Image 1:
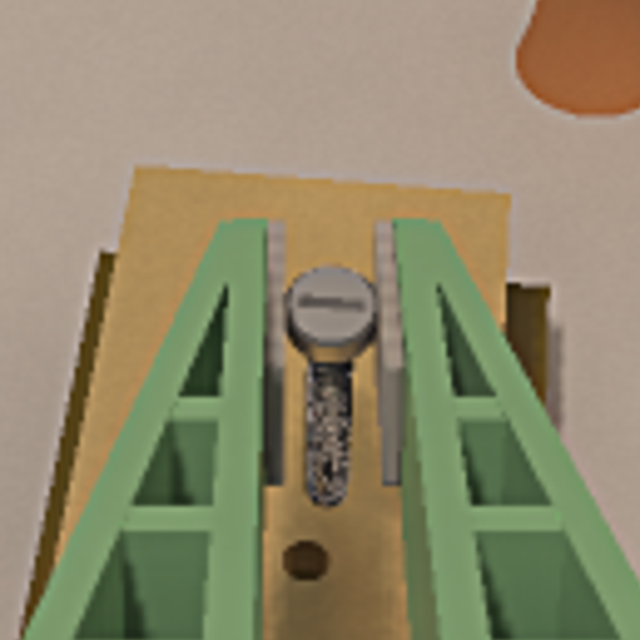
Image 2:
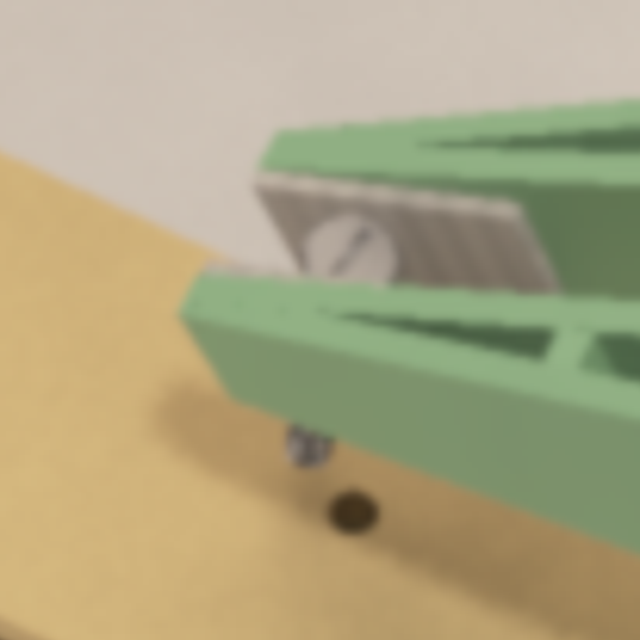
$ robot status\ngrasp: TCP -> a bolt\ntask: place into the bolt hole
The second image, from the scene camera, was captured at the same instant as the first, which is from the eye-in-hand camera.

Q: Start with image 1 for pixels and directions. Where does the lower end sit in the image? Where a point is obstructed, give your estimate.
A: (326, 490)
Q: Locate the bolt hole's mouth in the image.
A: (305, 560)
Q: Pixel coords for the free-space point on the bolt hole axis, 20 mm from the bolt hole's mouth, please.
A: (309, 379)
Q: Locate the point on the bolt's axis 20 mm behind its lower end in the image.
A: (330, 343)
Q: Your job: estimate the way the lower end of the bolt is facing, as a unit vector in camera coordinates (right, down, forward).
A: [0.00, 0.56, 0.83]
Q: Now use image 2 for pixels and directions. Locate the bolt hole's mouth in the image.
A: (353, 512)
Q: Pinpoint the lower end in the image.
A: (307, 449)
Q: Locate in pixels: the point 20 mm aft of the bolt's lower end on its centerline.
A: (342, 295)
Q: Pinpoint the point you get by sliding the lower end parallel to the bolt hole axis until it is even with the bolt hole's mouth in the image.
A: (309, 475)
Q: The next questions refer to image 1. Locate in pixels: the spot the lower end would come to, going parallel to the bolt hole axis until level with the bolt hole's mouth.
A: (326, 516)
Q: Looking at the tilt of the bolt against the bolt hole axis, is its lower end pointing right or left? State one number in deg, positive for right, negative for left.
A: +0.2
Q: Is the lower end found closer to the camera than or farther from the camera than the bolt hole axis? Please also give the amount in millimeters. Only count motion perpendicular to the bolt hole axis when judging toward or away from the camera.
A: farther, 3.7 mm
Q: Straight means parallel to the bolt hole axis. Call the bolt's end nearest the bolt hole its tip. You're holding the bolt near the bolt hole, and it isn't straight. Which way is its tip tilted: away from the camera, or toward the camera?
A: away
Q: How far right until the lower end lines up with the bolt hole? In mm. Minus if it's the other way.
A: -1.3
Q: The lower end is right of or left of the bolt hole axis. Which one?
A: right
